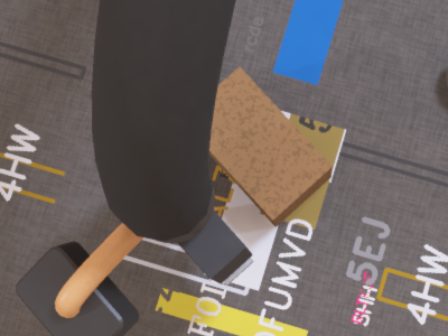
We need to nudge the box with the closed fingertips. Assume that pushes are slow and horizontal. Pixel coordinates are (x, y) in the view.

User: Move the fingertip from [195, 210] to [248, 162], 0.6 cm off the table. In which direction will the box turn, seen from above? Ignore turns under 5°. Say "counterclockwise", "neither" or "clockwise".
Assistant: neither
